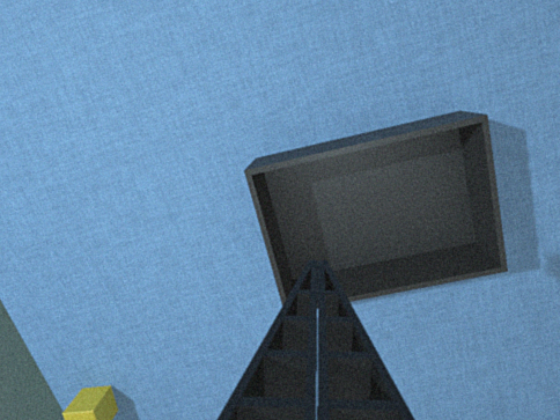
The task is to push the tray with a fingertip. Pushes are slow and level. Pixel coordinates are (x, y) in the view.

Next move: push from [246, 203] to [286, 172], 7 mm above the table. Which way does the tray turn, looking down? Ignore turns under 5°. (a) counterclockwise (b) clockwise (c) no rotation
b
